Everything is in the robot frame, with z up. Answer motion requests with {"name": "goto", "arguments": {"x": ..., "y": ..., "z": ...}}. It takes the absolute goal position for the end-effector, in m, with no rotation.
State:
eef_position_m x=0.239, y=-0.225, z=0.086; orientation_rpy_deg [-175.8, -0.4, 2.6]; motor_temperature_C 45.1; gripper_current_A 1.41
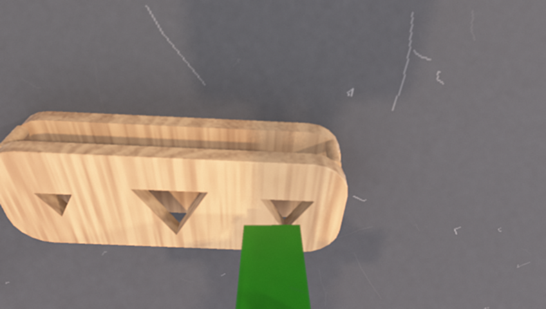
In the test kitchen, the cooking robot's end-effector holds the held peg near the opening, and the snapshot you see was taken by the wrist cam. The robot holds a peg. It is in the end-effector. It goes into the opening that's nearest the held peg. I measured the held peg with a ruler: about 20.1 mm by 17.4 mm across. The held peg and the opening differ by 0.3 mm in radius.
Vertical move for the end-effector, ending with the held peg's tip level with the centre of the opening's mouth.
{"name": "goto", "arguments": {"x": 0.239, "y": -0.225, "z": 0.071}}

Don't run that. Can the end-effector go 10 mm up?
{"name": "goto", "arguments": {"x": 0.239, "y": -0.225, "z": 0.096}}

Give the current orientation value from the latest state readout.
[-175.8, -0.4, 2.6]
